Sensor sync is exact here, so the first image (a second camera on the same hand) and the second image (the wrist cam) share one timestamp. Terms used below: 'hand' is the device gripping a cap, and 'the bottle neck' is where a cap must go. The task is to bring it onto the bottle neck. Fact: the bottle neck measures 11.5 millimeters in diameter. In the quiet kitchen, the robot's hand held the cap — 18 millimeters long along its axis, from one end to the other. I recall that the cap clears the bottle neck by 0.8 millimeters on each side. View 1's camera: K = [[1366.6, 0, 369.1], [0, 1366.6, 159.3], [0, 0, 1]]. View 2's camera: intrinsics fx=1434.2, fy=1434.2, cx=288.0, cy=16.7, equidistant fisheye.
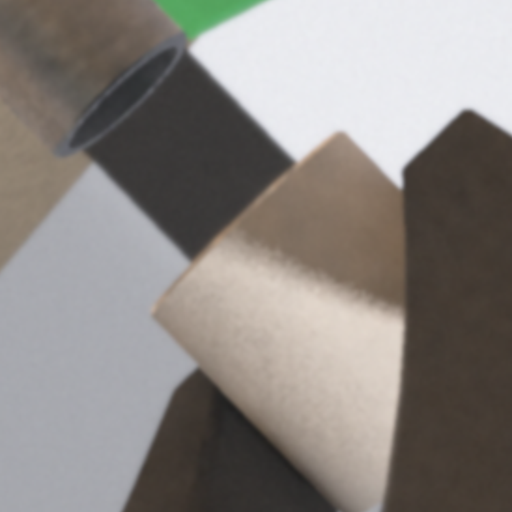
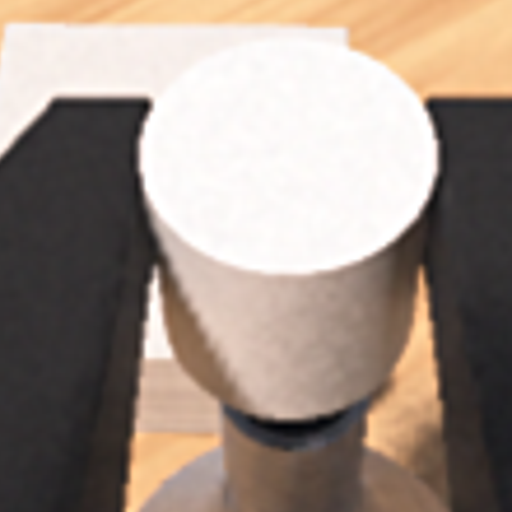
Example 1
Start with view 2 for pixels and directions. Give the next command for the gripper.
It's lined up and straight, so push it straight on.
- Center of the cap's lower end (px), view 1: (246, 219)
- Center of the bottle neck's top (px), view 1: (124, 98)
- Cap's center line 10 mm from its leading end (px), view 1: (355, 332)
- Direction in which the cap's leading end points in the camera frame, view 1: [-0.70, -0.72, 0.02]
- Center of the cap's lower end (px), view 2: (288, 308)
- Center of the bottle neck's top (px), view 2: (294, 380)
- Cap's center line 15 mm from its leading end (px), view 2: (288, 177)
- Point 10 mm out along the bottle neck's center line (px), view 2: (294, 311)
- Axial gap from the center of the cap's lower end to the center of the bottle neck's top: 11 mm
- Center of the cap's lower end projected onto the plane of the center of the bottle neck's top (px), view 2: (288, 385)
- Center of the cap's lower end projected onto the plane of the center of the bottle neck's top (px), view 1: (125, 94)
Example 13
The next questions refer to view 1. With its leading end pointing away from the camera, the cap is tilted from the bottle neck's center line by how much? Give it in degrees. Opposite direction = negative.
0
